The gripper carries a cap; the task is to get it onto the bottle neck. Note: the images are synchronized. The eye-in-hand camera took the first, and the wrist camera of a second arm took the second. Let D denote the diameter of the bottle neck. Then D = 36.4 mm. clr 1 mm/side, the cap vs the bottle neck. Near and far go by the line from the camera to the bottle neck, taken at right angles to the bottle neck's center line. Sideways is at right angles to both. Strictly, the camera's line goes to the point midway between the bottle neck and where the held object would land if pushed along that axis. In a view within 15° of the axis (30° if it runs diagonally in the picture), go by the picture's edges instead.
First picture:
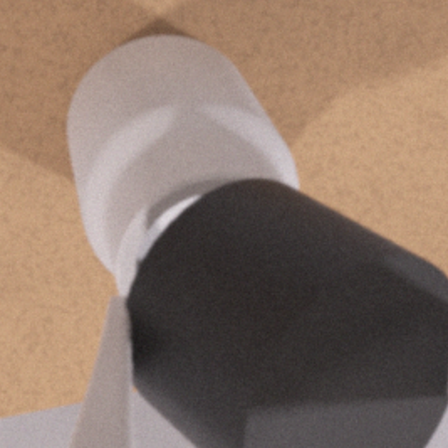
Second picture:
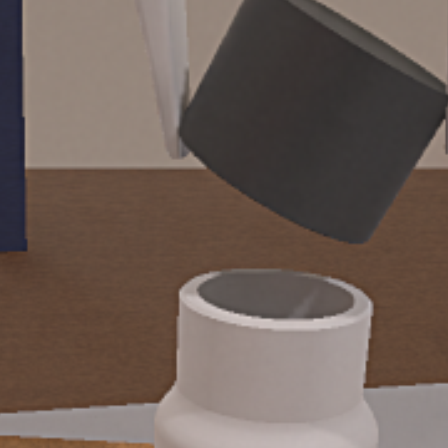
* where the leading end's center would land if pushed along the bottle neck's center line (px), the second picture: (267, 284)
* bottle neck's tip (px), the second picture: (276, 294)
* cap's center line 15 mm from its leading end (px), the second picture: (315, 111)
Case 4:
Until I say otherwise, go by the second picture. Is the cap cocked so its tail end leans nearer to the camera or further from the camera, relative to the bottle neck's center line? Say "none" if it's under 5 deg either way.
none
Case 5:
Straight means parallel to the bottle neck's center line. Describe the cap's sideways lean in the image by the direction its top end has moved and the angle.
Right, 26°
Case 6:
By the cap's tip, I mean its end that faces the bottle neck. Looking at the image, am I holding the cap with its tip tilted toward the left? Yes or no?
Yes
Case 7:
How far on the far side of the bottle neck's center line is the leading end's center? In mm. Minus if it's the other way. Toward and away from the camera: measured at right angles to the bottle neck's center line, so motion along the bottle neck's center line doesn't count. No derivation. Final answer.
6
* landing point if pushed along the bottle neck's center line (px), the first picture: (204, 239)
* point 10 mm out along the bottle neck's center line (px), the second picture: (280, 242)
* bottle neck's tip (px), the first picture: (217, 267)
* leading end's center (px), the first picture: (227, 298)
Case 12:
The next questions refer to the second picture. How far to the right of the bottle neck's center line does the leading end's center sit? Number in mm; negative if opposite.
-2
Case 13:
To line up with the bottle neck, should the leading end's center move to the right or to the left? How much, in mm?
2 mm right
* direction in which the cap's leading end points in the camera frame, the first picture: [-0.53, -0.27, 0.81]
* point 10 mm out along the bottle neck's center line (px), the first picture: (229, 297)
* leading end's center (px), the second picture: (274, 182)
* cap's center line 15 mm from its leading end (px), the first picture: (289, 342)
